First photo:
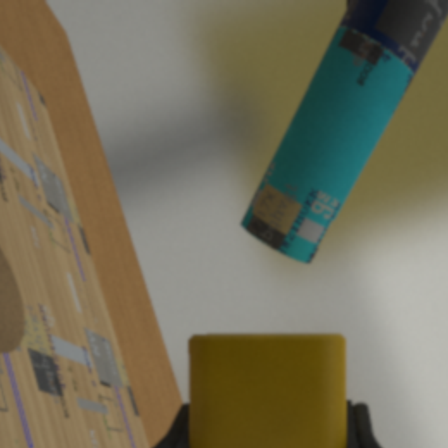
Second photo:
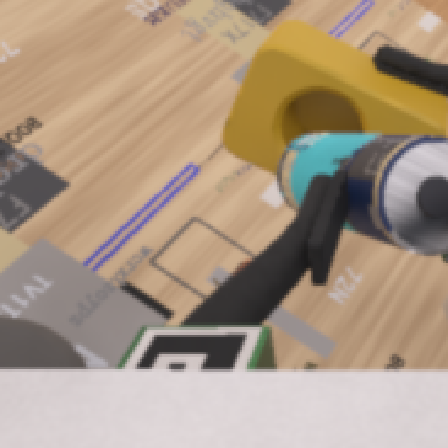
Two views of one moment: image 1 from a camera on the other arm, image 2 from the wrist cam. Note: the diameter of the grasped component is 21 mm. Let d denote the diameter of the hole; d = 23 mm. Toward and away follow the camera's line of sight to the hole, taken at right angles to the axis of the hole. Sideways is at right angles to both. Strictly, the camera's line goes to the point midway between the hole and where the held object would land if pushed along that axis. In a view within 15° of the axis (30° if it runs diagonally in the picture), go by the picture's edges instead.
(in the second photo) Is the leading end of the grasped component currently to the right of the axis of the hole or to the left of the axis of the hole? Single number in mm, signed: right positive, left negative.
+3.6
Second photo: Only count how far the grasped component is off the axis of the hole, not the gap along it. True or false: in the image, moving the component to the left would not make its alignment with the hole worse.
True
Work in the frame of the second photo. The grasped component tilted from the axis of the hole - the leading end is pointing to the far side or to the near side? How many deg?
31 degrees to the far side
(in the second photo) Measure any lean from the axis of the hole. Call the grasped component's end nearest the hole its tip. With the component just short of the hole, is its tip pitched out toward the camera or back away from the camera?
Back away from the camera
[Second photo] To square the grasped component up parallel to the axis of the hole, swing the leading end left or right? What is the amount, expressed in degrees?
16 degrees right
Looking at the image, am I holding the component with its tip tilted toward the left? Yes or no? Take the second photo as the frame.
Yes
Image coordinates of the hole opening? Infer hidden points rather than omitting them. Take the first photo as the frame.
[277, 337]
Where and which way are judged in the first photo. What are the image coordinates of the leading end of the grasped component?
[275, 244]
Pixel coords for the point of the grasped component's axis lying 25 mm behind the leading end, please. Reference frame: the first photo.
[322, 154]
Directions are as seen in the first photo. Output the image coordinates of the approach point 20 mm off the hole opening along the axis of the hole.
[276, 263]
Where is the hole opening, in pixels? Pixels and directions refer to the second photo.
[320, 133]
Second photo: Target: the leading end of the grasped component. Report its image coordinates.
[317, 175]
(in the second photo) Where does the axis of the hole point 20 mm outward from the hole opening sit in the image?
[307, 162]
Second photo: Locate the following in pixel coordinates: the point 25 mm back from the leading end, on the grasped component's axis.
[350, 181]
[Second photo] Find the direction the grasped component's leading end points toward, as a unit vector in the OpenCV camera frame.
[-0.42, -0.06, 0.91]
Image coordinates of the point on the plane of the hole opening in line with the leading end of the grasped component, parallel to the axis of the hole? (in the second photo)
[332, 138]
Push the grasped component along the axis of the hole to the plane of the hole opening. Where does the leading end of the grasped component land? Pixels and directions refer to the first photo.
[276, 337]
